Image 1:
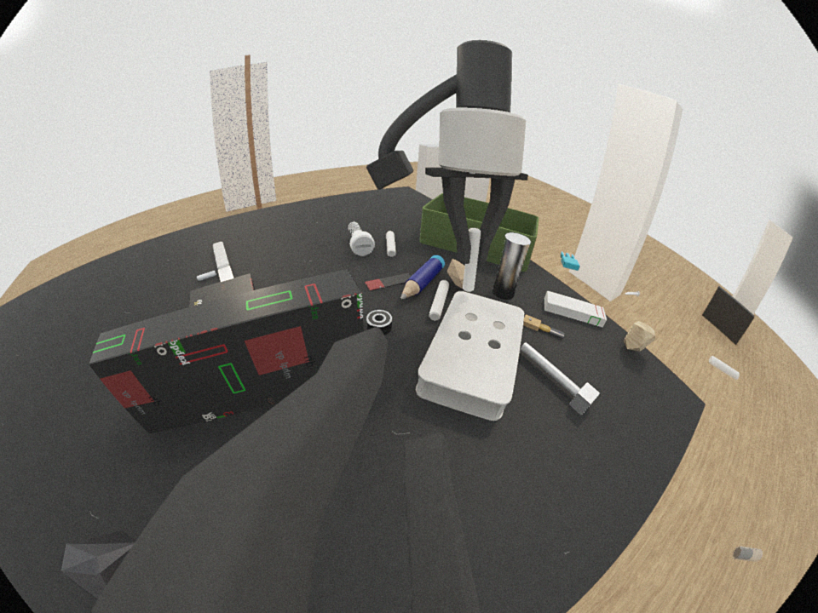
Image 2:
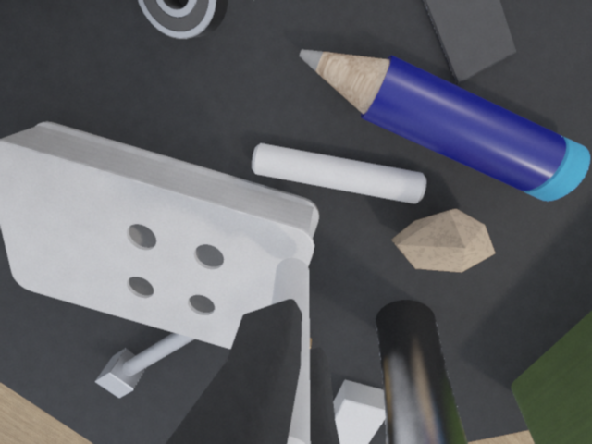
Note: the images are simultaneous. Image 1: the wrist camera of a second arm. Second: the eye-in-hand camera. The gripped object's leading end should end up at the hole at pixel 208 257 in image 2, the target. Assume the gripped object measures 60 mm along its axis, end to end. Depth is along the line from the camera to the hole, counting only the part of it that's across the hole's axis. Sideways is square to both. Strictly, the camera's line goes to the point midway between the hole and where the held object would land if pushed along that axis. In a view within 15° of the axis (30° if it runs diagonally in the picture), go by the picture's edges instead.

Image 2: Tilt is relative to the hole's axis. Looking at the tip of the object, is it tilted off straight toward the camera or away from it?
Away
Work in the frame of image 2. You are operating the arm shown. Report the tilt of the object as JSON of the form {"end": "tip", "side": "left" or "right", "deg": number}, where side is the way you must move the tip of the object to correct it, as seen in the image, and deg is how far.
{"end": "tip", "side": "right", "deg": 4}
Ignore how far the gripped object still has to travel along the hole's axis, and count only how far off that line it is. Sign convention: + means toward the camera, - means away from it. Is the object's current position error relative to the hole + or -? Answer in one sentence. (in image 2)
The error is +.
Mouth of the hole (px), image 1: (471, 317)
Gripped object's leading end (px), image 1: (468, 289)
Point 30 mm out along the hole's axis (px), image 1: (478, 289)
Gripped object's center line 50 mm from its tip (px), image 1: (473, 239)
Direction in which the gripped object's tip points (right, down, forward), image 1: [-0.01, 0.85, 0.52]
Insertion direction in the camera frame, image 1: [-0.05, 0.79, 0.61]
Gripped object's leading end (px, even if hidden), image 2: (292, 269)
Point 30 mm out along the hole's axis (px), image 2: (173, 317)
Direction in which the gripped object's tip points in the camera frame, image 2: [0.03, -0.46, 0.89]
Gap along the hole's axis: 7.1 mm
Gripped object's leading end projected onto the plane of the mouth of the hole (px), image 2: (295, 256)
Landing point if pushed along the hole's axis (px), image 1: (466, 295)
